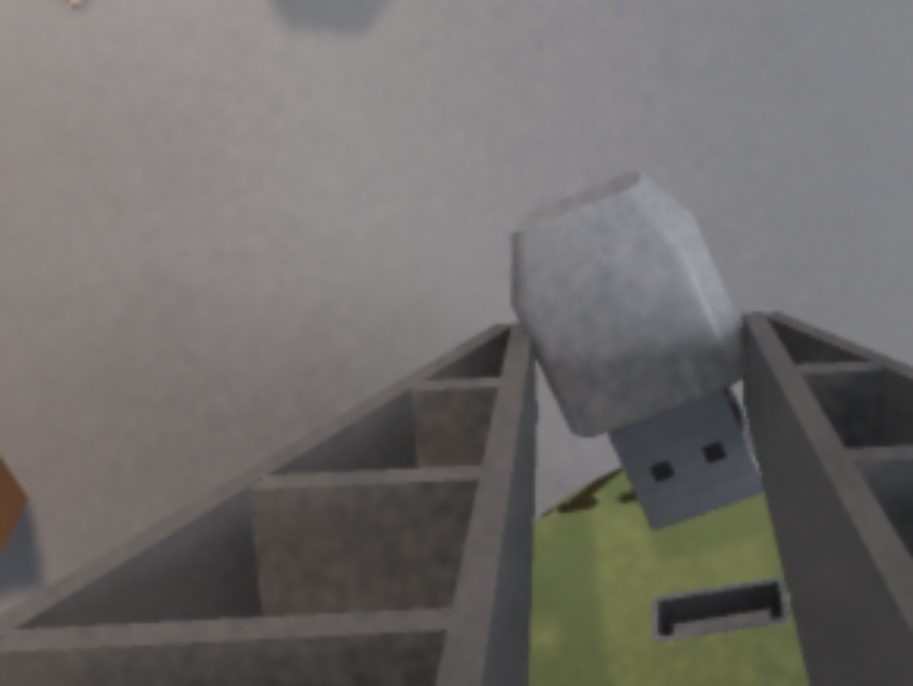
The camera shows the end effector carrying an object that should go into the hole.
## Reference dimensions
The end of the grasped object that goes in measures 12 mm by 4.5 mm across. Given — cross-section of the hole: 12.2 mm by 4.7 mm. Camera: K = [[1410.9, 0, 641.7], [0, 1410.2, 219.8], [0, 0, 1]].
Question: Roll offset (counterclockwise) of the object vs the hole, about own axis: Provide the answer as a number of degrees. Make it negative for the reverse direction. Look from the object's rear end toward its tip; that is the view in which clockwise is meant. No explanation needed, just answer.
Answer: 0

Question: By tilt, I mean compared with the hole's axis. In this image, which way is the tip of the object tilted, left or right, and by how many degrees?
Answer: Right, 11 degrees

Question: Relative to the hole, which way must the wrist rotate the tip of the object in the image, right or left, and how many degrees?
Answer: Left, 11 degrees

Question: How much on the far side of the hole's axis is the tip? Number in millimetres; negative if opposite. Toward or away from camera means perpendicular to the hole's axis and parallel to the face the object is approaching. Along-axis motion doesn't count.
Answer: 3.2

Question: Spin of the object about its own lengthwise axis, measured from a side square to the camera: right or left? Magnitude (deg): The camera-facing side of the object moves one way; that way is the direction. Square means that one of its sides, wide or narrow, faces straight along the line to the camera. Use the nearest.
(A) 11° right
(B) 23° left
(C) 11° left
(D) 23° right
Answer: C

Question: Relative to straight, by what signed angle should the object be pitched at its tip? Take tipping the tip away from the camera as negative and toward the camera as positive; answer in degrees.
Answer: -15°

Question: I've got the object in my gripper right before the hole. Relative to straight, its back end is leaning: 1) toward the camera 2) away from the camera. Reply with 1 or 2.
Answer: 2

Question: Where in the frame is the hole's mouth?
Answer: [719, 609]

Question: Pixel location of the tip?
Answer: [710, 501]

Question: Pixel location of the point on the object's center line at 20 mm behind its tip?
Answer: [629, 320]

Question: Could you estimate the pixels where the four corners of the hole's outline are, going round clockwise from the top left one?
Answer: [657, 601], [778, 582], [783, 617], [658, 637]

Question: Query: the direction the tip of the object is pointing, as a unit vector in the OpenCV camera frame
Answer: [0.39, 0.89, 0.25]

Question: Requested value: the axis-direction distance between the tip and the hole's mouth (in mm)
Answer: 10.9

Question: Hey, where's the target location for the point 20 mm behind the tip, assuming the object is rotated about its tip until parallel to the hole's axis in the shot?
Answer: [673, 333]

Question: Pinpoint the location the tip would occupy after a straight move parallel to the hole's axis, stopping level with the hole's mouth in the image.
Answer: [728, 582]
